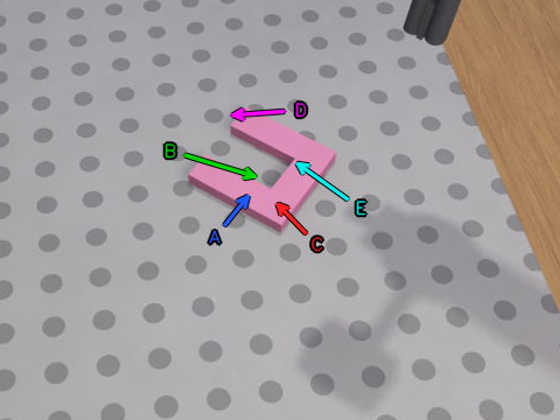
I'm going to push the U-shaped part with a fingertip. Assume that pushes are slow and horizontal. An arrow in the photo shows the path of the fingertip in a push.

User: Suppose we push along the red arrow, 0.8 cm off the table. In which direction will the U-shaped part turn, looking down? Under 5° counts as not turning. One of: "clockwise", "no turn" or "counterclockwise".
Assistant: clockwise
